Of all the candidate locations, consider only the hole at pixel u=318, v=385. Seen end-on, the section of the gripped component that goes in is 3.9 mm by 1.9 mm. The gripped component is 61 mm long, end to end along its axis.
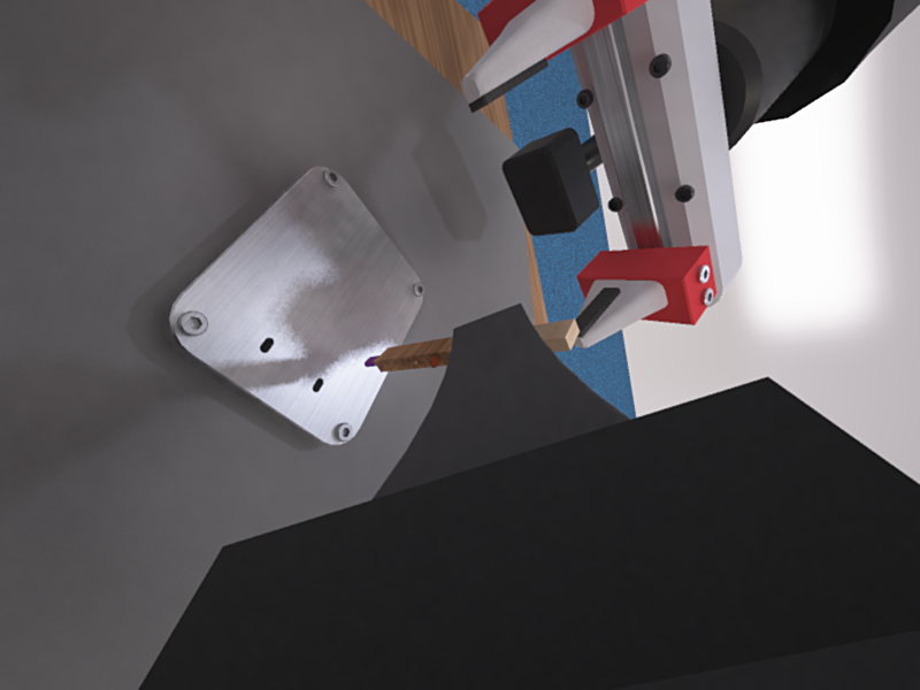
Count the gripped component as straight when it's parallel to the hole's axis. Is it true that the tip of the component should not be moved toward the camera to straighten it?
No

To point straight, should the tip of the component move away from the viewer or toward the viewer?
toward

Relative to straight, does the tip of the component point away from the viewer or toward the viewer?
away

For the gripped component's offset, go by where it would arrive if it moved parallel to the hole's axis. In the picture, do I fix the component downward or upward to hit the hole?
Fix it downward in the picture.

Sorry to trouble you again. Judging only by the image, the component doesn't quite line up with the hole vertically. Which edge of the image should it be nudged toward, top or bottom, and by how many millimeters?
Bottom, 5.6 mm

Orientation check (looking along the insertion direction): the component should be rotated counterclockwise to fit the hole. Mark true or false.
True

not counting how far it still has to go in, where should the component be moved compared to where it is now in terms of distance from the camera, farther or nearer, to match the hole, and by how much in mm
nearer, 9.0 mm
